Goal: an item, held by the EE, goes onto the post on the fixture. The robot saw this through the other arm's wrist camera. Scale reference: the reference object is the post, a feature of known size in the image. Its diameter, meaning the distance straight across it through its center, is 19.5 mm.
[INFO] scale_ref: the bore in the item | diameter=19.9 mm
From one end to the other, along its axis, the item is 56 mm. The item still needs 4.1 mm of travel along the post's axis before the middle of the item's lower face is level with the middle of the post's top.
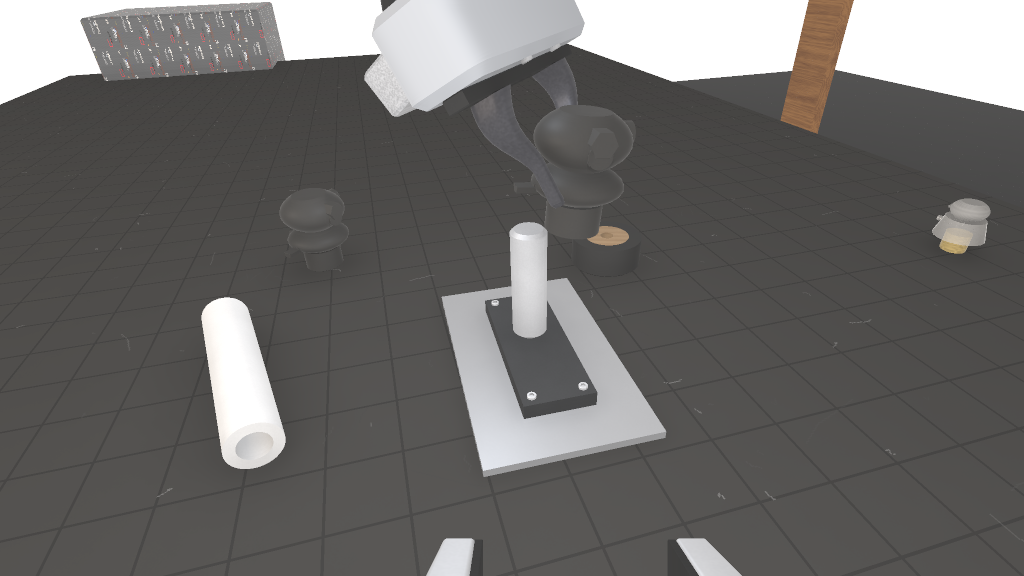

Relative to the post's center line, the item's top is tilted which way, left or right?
right
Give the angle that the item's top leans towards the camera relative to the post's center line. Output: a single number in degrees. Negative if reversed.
-2
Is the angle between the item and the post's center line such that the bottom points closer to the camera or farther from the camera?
closer
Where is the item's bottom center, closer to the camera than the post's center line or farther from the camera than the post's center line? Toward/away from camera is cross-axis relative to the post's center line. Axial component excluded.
closer
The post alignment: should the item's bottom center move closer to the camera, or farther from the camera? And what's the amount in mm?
farther, 8.2 mm
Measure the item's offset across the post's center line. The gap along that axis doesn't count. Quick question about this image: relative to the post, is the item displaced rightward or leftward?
It's displaced rightward.
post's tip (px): (528, 228)
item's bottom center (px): (571, 228)
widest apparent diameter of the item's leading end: 55 px
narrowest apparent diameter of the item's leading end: 21 px
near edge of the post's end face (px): (527, 235)
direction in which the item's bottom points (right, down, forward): [-0.06, 0.87, 0.50]
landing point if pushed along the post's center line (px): (571, 235)
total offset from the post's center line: 23.1 mm
